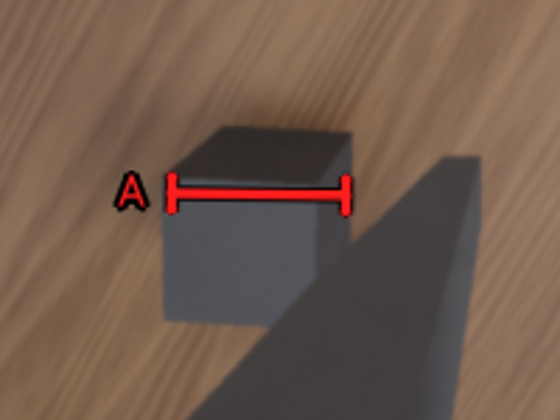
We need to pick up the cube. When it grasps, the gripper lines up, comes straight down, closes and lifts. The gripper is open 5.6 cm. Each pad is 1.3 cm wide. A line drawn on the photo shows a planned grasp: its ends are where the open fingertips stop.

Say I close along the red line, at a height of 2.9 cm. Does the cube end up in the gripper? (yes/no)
yes
